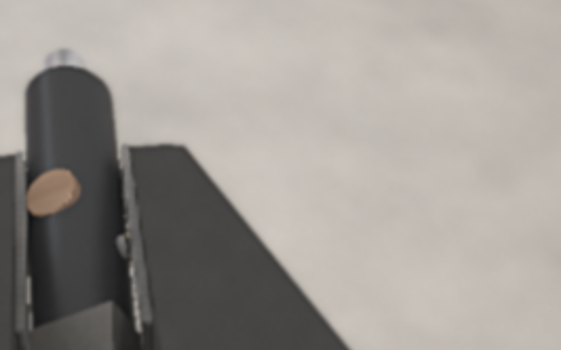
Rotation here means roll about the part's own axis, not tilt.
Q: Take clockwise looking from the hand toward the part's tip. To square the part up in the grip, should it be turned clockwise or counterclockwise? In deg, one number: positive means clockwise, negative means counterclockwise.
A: 25
